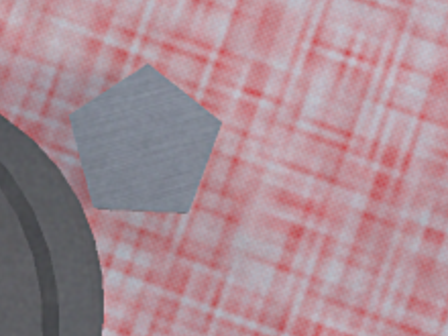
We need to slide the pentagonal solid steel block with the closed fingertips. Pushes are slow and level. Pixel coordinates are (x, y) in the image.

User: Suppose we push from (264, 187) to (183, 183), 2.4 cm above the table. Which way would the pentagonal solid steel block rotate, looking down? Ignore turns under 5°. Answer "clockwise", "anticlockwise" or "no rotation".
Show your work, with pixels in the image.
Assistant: In the image, it goes mostly left.
The center of mass is at (144, 148).
The push's line passes below the center of mass.
Pushing left, below the center of mass, turns it clockwise.
Answer: clockwise
